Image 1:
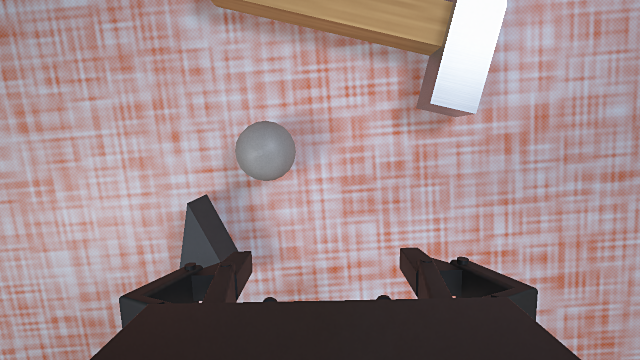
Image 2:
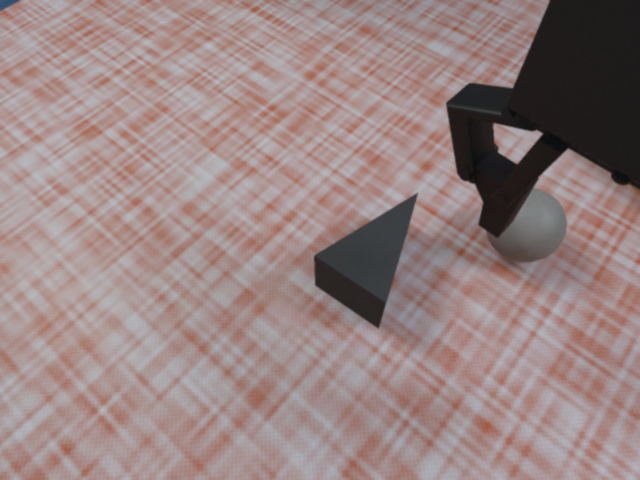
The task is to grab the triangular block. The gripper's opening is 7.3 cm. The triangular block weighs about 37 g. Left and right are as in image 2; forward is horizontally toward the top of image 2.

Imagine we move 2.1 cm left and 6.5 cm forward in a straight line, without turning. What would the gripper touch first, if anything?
Nothing
